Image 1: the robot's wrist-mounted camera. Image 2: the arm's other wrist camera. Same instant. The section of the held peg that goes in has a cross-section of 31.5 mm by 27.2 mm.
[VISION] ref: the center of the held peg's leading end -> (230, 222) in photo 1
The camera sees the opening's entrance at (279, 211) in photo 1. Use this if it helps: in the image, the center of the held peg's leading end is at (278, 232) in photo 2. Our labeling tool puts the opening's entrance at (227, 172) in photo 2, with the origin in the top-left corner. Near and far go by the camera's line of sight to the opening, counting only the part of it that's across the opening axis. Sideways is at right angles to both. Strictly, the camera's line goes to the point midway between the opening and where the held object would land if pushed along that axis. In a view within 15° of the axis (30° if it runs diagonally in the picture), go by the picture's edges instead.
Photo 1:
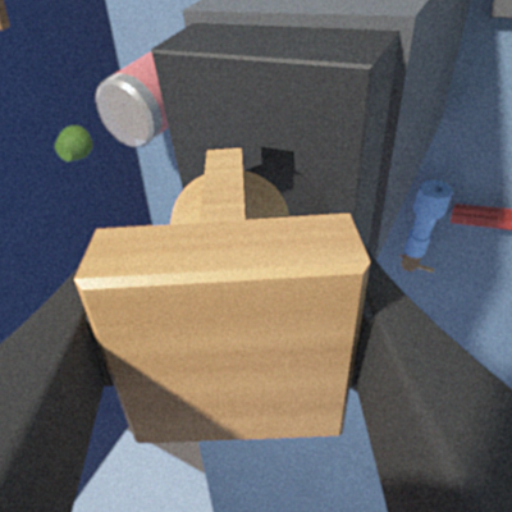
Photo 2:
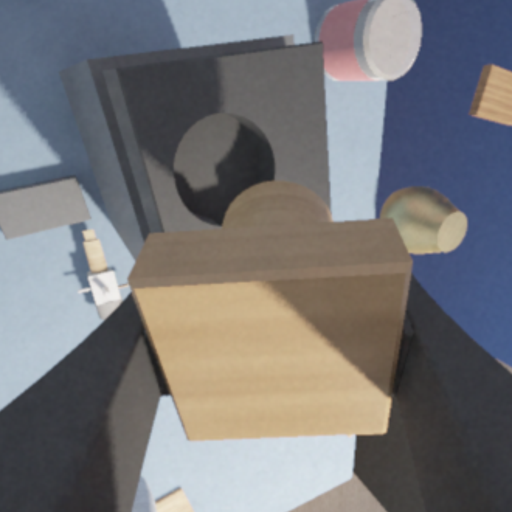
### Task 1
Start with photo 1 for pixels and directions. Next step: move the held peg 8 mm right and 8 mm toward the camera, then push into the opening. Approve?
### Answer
No. That move goes the wrong way. Swing the held peg's tail end 20.0 degrees left and 23.6 degrees away from the camera, pivoting on its leading end. Shift the held peg 8 mm right and 8 mm away from the camera. Then slide it straight in.
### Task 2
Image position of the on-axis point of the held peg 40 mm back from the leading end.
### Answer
(230, 346)
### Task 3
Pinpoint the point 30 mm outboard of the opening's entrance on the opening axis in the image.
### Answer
(228, 282)
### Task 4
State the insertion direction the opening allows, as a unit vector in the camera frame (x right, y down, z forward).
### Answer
[0.48, -0.68, 0.56]
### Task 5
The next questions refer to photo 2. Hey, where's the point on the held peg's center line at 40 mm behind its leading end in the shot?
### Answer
(278, 347)
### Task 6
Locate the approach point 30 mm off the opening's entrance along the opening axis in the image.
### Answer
(281, 195)
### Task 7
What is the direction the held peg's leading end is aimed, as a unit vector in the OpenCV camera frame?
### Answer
[0.00, -0.64, 0.77]
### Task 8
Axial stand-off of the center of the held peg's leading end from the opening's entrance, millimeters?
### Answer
22 mm
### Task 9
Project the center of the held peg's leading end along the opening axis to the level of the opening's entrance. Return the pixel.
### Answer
(242, 211)
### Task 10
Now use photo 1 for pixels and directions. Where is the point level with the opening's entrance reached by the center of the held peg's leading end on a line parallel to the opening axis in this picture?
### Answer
(270, 173)
